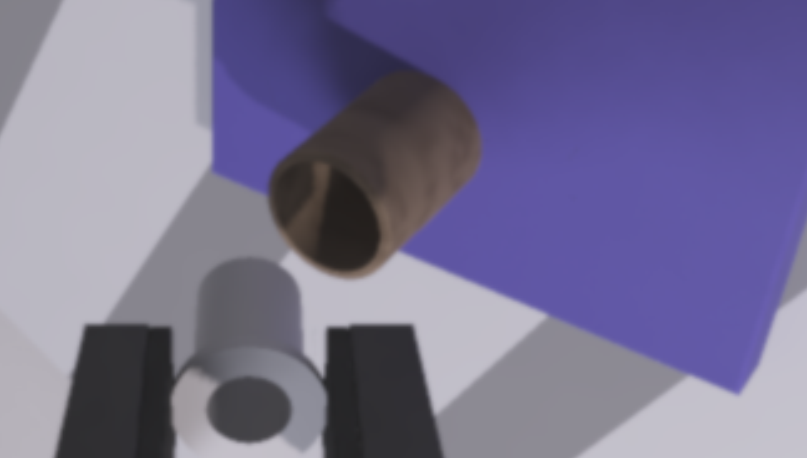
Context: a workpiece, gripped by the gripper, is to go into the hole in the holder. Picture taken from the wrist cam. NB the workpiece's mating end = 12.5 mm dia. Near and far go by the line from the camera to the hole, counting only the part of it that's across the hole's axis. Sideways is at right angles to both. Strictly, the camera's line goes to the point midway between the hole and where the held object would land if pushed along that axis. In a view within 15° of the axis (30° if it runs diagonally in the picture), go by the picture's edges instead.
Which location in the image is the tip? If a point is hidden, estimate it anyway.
(249, 301)
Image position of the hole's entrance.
(326, 217)
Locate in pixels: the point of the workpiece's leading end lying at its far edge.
(222, 337)
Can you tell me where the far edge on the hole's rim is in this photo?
(294, 246)
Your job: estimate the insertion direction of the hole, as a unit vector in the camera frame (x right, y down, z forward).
[0.57, -0.52, 0.64]
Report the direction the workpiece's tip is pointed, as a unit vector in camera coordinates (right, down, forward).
[0.00, -0.57, 0.82]
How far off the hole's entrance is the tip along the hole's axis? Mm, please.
16.9 mm
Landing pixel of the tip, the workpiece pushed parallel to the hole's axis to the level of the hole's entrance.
(325, 231)
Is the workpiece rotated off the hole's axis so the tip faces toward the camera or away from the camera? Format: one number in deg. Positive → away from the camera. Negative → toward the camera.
26
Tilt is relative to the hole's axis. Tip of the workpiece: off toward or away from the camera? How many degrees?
Away, 26°
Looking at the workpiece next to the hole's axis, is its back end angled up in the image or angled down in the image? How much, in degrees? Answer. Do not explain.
Down, 25 degrees
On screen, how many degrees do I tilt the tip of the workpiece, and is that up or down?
25°, down
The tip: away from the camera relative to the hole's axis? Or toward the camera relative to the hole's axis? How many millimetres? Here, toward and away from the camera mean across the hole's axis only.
Away, 1.7 mm
